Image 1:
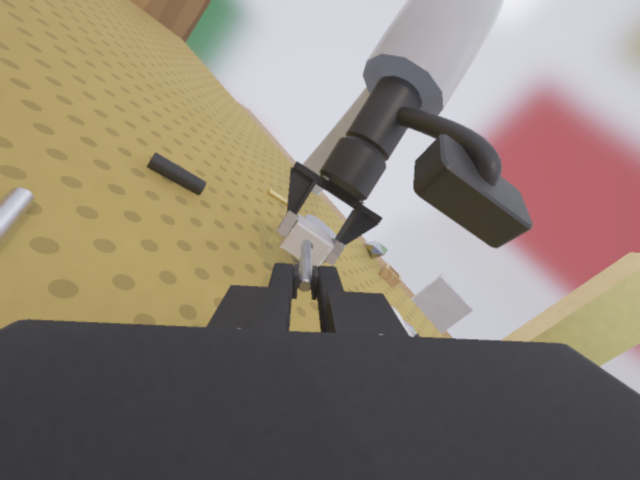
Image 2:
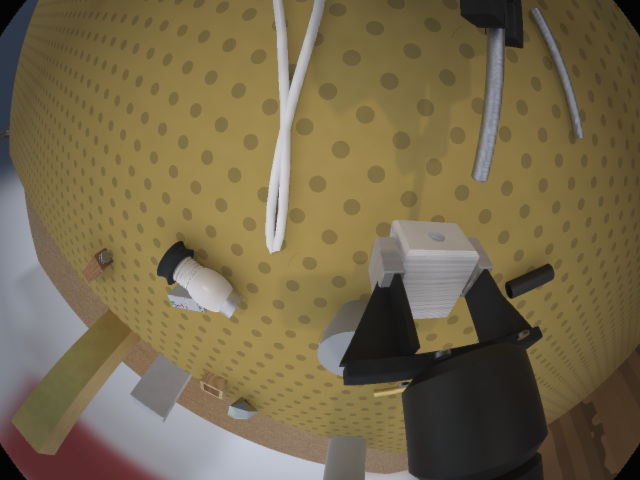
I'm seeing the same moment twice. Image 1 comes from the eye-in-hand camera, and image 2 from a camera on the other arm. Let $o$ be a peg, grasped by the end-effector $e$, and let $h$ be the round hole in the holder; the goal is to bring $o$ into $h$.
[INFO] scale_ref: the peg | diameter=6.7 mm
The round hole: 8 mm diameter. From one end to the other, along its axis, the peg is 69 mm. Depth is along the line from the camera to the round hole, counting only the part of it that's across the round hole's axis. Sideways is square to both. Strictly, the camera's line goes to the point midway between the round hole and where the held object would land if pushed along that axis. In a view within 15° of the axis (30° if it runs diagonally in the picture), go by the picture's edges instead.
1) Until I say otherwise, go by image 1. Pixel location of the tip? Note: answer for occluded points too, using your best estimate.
(306, 243)
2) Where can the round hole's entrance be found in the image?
(308, 246)
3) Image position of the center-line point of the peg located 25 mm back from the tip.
(305, 255)
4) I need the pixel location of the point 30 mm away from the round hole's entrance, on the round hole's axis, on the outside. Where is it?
(309, 257)
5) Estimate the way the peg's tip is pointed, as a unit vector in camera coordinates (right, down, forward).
[-0.04, -0.26, 0.96]
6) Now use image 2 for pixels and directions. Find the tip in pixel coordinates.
(478, 180)
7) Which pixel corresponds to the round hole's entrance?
(436, 236)
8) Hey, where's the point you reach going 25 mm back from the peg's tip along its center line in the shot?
(491, 113)
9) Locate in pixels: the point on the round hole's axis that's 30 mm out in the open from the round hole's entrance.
(454, 171)
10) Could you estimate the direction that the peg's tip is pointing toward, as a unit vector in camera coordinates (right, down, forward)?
[-0.01, 0.84, 0.54]
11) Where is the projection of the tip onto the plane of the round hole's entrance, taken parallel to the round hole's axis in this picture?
(456, 246)
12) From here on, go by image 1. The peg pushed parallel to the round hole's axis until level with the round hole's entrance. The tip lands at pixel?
(305, 234)
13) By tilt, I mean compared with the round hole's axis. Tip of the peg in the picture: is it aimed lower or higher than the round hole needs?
higher
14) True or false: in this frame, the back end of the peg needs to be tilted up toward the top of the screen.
True
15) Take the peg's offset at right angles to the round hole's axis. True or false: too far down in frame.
False
